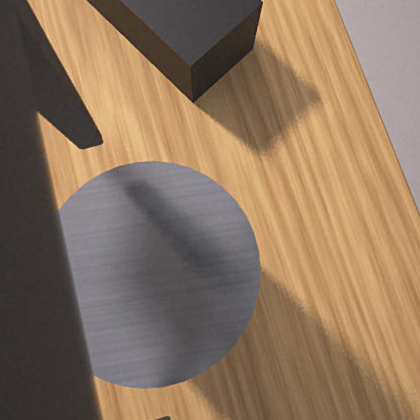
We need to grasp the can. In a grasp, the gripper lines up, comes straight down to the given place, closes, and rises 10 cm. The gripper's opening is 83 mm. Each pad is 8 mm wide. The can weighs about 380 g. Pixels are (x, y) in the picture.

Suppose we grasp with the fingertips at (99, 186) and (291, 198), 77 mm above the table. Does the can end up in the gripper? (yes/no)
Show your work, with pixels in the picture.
Way in: clear.
The fingers overlap it by 33 mm from their tips.
They meet a corner or a slope.
That's too steep for friction to hold.
Answer: no
